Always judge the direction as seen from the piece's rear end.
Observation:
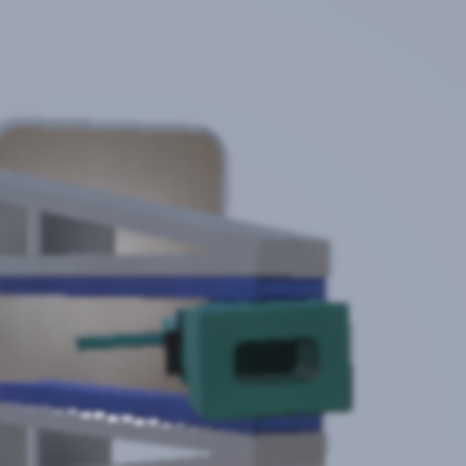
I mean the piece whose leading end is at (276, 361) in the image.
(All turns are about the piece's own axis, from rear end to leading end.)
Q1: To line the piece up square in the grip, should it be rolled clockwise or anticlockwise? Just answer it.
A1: anticlockwise
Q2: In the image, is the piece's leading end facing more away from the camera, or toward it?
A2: toward
